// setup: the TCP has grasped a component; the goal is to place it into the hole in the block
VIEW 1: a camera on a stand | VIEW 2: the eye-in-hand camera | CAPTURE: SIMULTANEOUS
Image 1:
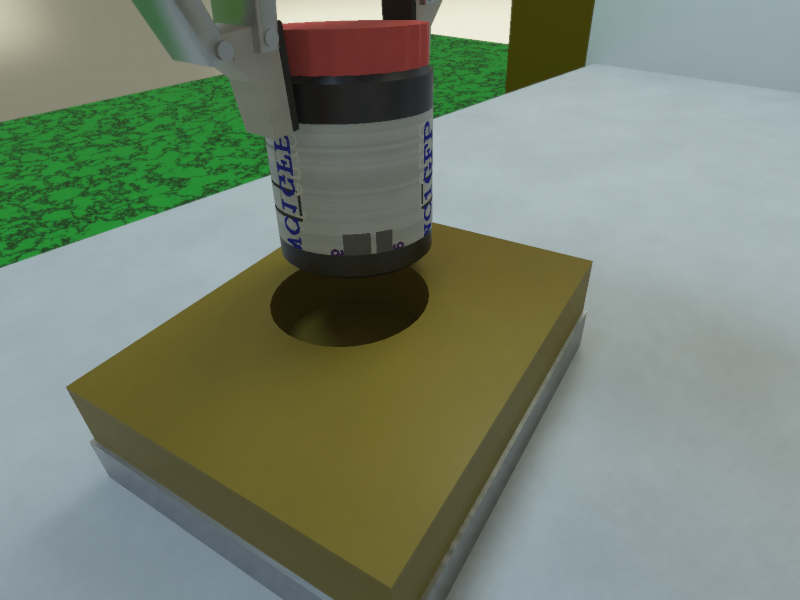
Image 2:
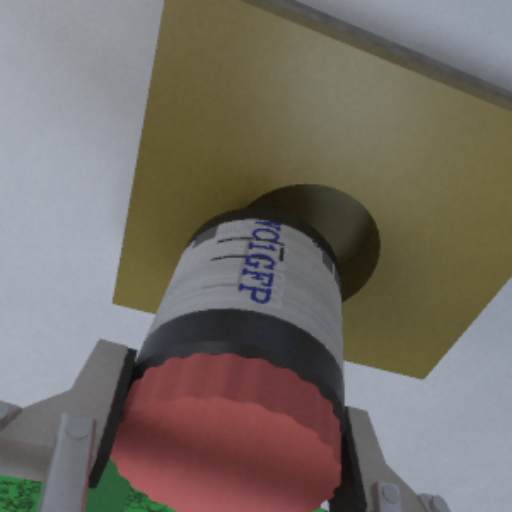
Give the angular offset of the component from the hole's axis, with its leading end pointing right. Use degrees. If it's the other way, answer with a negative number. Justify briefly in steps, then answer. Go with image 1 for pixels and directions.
Leading end at (357, 246)
50 mm back along its center line: (348, 114)
If it were straight, that would be at (344, 117)
The difference has a component of 4.4 px right
At about 2.93 px/mm, that's 4.4 / 2.93 = 1.5 mm
Its rear end leans asin(1.5 / 50) = 2° that way, so its leading end points left
Answer: -2

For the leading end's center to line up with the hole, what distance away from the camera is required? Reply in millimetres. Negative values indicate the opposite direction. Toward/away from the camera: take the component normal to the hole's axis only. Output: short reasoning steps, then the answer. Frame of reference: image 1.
Image 1: leading end at (357, 246), hole at (349, 295)
Image 2: leading end at (260, 274), hole at (302, 255)
Let g be the gap along the axis, d the offset away from image 1's camera, and s the offset to the right in image 1
s ≈ 4.9 mm
In image 1 it looks 18.6 mm out along the axis: 0.82 g + 0.57 d - 0.01 s = 18.6
In image 2 it looks -16.3 mm across the axis (right is positive): -0.98 d - 0.21 s = -16.3
Solving: g = 11.9 mm, d = 15.6 mm
Answer: -15.6

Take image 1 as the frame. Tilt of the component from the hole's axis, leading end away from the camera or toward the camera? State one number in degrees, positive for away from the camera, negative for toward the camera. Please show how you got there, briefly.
Leading end at (357, 246)
50 mm back along its center line: (348, 114)
If it were straight, that would be at (344, 117)
The difference has a component of 4.1 px away from the camera
At about 0.87 px/mm, that's 4.1 / 0.87 = 4.7 mm
Its rear end leans asin(4.7 / 50) = 5° that way, so its leading end points toward the camera
Answer: -5
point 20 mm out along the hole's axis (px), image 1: (344, 250)
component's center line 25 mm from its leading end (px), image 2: (252, 320)
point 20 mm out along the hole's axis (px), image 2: (306, 286)
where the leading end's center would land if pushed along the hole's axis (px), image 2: (261, 256)
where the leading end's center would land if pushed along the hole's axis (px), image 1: (360, 272)

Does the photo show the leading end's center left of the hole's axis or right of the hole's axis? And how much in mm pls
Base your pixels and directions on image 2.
16.4 mm left

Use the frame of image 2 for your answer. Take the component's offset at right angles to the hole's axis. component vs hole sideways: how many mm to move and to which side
16.4 mm, right
